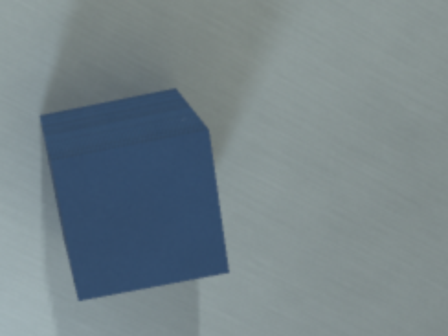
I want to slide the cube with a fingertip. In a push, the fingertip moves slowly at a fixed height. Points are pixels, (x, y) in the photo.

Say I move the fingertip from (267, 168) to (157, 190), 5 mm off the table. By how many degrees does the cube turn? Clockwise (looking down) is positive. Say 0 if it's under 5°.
18
